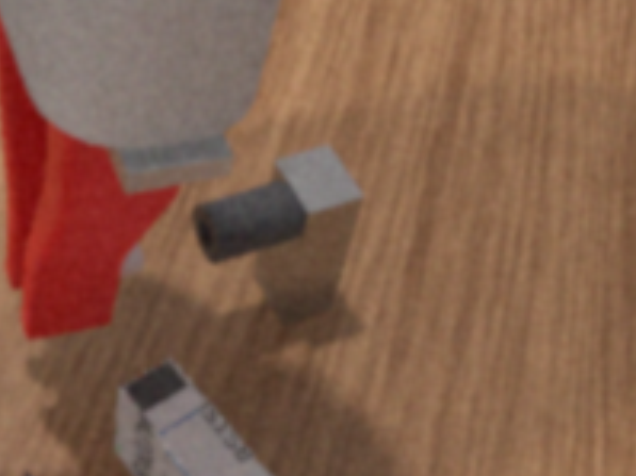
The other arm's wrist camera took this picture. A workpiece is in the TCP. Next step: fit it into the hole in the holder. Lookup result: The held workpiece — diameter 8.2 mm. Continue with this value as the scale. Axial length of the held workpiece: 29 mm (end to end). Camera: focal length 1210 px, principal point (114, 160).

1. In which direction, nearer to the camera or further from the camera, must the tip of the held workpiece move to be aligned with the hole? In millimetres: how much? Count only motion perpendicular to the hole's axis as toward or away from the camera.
Hard to tell from this view: probably between 7 mm nearer and 5 mm further. I'd look again from closer, or from another side.
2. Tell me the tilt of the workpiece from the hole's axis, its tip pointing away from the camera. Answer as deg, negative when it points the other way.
0
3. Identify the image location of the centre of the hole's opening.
(205, 234)
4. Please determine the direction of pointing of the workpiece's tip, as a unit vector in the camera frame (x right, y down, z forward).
[0.93, -0.26, 0.27]
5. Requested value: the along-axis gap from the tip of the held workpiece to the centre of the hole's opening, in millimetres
20 mm
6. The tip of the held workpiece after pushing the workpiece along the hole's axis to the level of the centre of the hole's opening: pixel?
(205, 234)
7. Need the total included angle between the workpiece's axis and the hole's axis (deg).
0°
